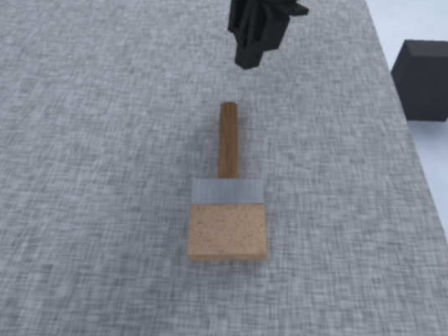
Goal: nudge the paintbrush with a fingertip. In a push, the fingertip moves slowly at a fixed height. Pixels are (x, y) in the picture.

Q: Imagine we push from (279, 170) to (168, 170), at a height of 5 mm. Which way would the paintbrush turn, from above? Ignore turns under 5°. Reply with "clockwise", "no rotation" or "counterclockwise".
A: counterclockwise
